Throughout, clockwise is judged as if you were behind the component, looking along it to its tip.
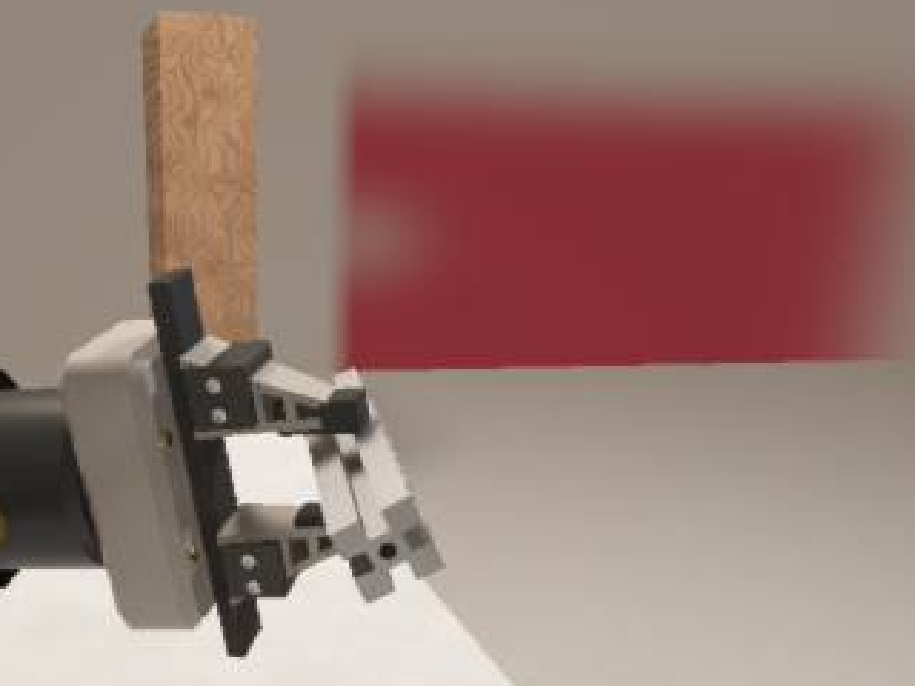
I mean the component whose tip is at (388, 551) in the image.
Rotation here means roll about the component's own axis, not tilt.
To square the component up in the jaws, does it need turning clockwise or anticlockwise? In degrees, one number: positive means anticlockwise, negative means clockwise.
18
